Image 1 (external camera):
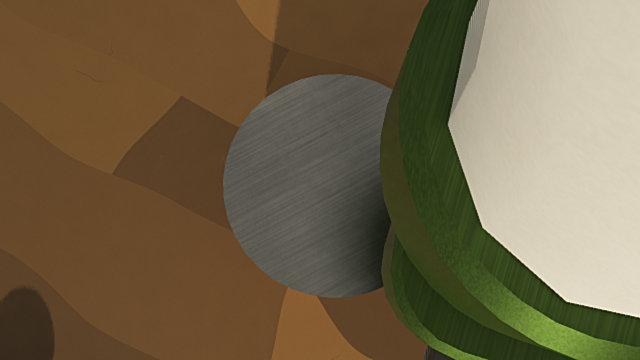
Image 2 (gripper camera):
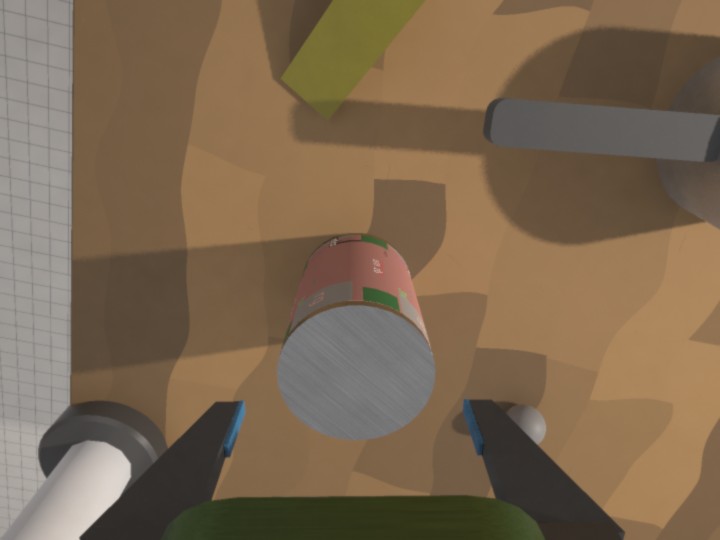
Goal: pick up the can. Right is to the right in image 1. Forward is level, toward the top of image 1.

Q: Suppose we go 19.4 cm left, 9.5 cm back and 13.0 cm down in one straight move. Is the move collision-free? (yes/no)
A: yes
